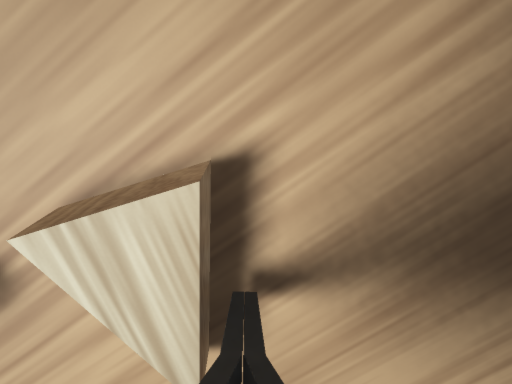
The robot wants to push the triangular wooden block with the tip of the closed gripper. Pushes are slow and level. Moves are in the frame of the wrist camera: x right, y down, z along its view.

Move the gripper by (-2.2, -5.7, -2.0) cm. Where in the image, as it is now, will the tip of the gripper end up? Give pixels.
(168, 141)

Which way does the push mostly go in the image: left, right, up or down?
up

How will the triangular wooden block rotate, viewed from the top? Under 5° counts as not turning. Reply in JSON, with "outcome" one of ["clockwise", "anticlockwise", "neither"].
{"outcome": "anticlockwise"}
